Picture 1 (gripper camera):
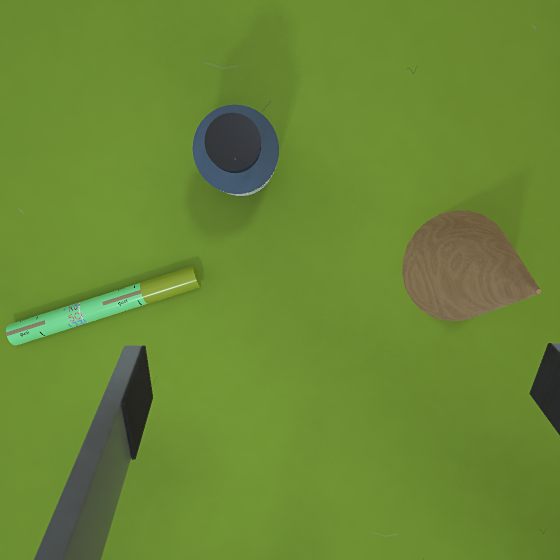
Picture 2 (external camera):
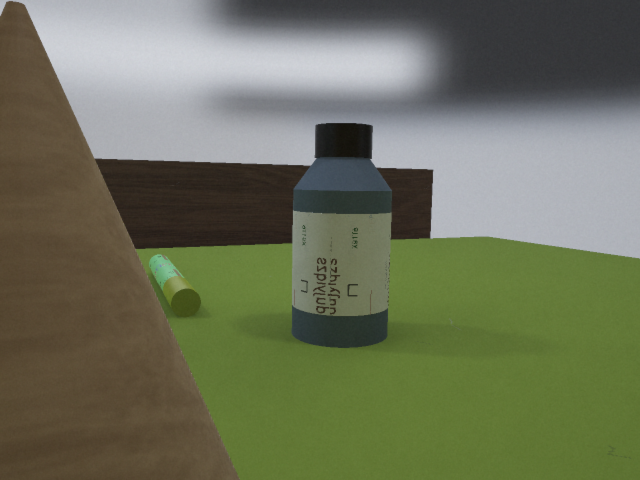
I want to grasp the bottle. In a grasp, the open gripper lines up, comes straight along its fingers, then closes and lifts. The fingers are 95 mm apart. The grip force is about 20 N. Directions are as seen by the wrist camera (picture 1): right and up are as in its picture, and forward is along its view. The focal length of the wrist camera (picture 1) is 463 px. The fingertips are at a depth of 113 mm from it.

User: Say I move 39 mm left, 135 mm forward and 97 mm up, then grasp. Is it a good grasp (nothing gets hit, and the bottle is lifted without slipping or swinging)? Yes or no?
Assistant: Yes

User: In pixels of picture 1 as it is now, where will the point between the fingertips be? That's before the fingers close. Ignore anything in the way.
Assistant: (238, 139)

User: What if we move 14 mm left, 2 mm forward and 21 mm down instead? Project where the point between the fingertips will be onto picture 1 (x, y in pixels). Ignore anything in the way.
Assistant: (290, 455)

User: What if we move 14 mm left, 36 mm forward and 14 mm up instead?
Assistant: (288, 304)

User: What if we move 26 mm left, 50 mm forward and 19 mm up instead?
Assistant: (251, 287)

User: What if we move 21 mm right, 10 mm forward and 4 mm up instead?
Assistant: (422, 349)
